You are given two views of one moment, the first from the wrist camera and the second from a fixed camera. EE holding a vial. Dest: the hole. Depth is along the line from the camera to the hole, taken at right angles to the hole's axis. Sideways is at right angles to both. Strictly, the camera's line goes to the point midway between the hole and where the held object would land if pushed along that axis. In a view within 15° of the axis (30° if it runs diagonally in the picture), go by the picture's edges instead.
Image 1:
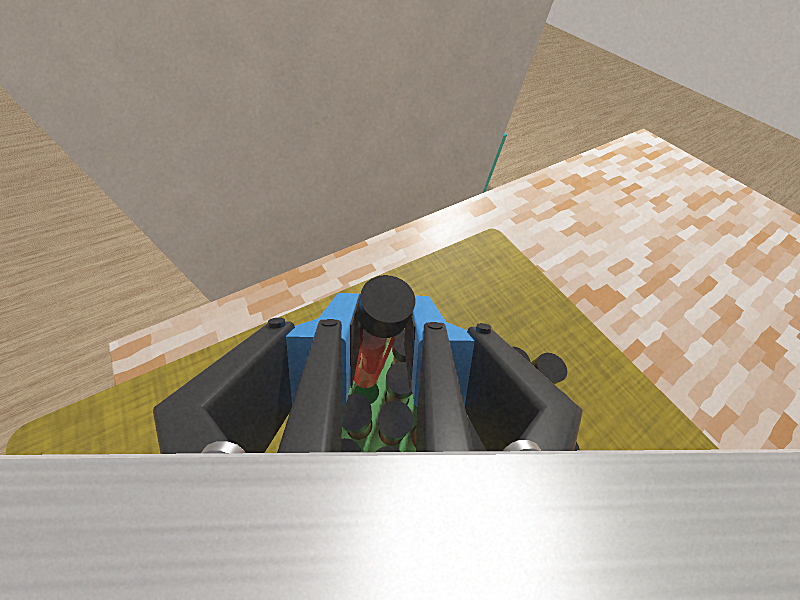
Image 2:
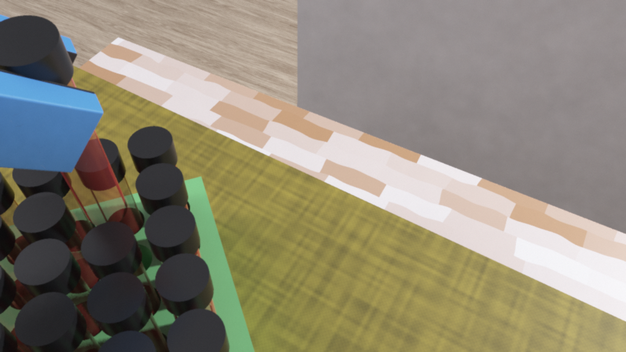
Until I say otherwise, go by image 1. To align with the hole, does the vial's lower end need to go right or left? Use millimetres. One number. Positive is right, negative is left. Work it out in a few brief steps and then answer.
Leading end at (365, 375), hole at (366, 392)
Gap along the axis ≈ 43.5 mm
Pushed straight in, it lands at (367, 392)
Its miss has a component of 1.2 px right
Scale that way ≈ 1.31 px/mm
Offset = 1.2 / 1.31 = 0.9 mm
So: -0.9
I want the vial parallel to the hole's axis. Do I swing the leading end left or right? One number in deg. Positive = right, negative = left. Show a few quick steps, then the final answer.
Leading end at (365, 375)
50 mm back along its center line: (374, 345)
If it were straight, that would be at (361, 344)
The difference has a component of 12.5 px right
At about 2.07 px/mm, that's 12.5 / 2.07 = 6.0 mm
Its top leans asin(6.0 / 50) = 7° that way, so its leading end points left
So: +7
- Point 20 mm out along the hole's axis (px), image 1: (365, 385)
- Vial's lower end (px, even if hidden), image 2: (107, 210)
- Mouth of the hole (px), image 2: (132, 260)
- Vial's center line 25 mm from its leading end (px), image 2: (91, 178)
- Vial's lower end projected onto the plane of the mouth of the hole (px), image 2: (132, 262)
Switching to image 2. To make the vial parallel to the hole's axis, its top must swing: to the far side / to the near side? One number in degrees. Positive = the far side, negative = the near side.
+7
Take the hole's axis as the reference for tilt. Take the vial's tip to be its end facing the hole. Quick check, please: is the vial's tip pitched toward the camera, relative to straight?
No
